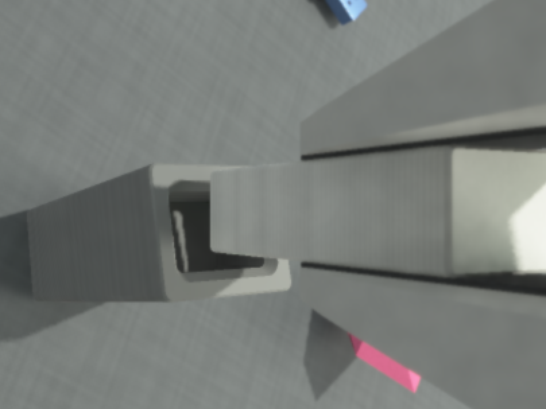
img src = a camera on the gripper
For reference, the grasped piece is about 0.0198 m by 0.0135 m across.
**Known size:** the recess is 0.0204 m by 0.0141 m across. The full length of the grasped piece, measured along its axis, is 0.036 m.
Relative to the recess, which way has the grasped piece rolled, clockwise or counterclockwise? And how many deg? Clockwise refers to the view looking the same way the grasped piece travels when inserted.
1.1° clockwise
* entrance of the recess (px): [224, 229]
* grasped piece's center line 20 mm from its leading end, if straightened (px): [376, 188]
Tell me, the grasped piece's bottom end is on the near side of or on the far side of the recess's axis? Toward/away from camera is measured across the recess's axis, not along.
far side
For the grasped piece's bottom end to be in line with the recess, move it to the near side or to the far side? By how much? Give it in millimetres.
4 mm to the near side
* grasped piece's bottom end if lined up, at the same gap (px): [242, 226]
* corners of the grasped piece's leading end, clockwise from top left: [210, 173], [299, 175], [299, 246], [210, 249]
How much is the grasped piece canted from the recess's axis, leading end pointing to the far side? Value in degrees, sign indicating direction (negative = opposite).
6.3
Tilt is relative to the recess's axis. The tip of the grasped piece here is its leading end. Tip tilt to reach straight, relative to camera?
6.3° toward the camera.
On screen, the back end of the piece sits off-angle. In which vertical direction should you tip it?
Up
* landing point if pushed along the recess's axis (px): [239, 214]
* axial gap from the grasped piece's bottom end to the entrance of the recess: 4 mm
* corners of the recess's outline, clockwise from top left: [173, 189], [261, 189], [272, 266], [183, 273]
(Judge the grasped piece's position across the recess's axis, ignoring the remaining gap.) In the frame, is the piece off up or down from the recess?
up
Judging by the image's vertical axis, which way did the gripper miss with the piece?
Up
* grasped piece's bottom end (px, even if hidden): [256, 211]
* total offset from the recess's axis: 5 mm
